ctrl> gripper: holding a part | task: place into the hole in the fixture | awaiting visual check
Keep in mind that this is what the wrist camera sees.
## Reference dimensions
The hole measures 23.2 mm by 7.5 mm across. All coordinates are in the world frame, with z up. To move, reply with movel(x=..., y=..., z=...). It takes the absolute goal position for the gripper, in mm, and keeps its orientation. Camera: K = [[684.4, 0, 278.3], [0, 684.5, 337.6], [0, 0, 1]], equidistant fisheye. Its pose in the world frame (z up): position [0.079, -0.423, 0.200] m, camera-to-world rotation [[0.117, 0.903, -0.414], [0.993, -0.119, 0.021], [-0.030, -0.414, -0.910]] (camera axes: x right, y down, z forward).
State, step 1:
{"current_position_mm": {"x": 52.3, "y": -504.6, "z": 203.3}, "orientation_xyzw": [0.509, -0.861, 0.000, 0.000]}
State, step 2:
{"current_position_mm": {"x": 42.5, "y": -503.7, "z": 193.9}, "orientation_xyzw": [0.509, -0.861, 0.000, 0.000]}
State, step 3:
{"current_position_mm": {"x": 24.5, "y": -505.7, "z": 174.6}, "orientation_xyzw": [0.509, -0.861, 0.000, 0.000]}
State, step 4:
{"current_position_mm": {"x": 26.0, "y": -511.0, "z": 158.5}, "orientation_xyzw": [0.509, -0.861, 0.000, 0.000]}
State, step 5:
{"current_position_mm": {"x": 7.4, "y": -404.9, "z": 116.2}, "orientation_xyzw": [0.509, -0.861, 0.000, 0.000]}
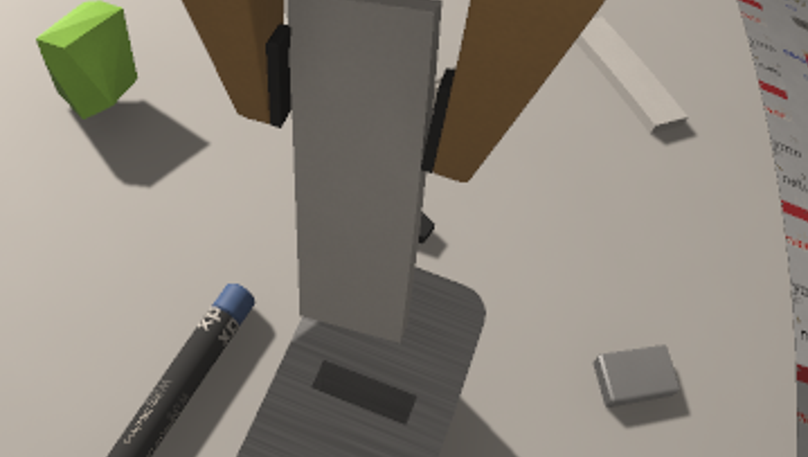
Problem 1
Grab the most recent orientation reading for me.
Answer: [0.509, -0.861, 0.000, 0.000]
